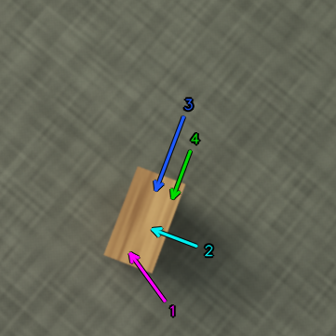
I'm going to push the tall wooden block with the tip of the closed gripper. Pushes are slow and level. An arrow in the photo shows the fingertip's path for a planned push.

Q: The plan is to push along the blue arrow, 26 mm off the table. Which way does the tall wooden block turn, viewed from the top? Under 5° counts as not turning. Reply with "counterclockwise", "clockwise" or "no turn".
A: no turn
